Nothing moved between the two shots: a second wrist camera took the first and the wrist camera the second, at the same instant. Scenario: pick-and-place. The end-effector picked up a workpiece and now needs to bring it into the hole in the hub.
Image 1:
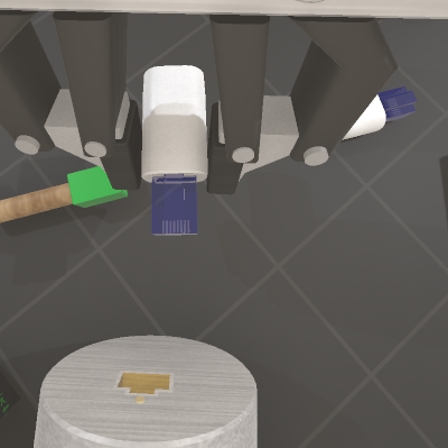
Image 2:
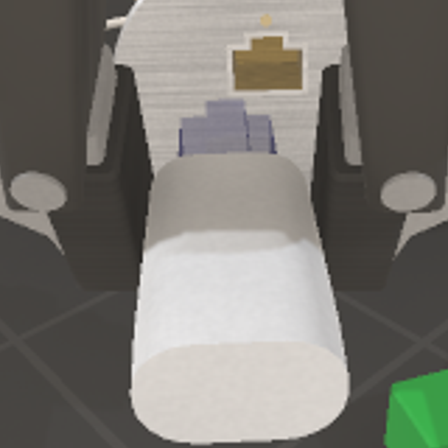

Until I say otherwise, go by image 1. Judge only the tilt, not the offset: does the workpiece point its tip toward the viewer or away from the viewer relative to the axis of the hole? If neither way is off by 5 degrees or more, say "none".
none
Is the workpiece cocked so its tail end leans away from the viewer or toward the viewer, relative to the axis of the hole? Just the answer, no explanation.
Away
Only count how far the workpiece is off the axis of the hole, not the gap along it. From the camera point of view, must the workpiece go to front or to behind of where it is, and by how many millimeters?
To behind, 4.0 mm
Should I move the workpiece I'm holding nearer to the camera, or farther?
I should move it farther.
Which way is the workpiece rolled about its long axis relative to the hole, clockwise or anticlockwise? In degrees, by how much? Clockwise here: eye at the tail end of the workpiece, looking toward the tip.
Clockwise, 2 degrees
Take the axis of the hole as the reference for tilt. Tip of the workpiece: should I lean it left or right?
Left.
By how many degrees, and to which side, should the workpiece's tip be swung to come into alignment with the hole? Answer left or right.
3 degrees, left
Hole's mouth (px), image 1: (144, 380)
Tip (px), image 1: (175, 234)
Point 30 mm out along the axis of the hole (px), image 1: (152, 257)
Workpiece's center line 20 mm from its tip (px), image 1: (174, 161)
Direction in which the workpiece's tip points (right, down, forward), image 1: [0.01, 0.98, -0.22]
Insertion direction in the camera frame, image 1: [-0.05, 0.98, -0.18]
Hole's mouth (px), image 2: (267, 70)
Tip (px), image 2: (226, 138)
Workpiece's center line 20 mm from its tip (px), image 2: (230, 221)
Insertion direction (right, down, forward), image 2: [0.01, -0.59, 0.81]
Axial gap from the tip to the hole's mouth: 36.4 mm
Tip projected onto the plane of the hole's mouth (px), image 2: (233, 51)
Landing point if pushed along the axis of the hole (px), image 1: (167, 389)
